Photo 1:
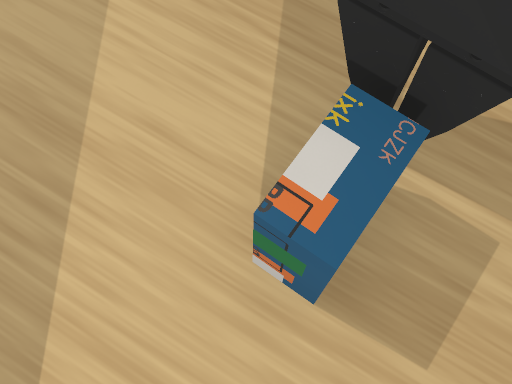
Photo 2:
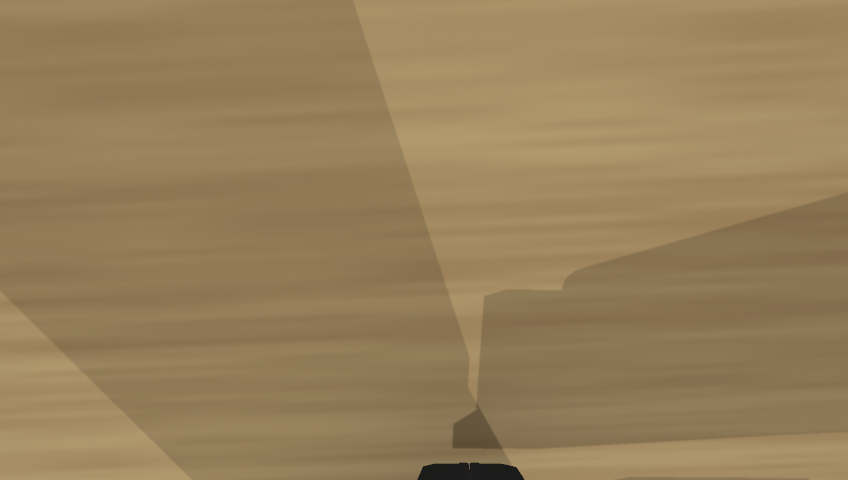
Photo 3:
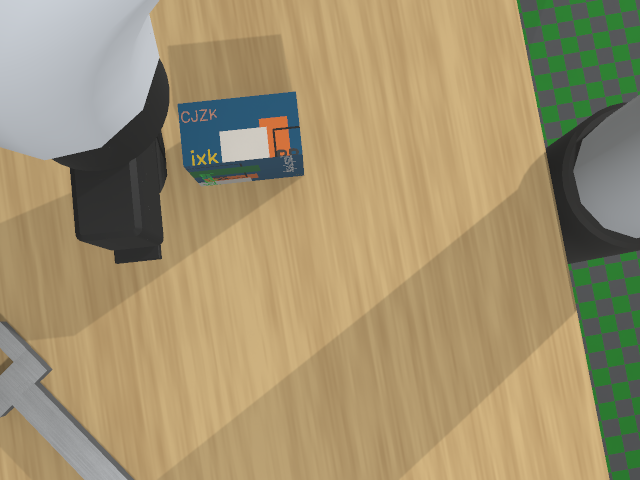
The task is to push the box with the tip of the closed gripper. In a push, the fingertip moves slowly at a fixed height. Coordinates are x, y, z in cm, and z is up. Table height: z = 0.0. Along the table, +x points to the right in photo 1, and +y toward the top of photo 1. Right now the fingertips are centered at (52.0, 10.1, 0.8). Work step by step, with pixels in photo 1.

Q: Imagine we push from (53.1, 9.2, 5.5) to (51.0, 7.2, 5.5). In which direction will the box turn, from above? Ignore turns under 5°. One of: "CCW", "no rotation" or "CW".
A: Center of mass: (330, 204)
Path: (434, 108) to (387, 151)
Looking along the push, its line passes 0.3 cm left of the center of mass.
That leaves almost no lever to turn it.
Answer: no rotation
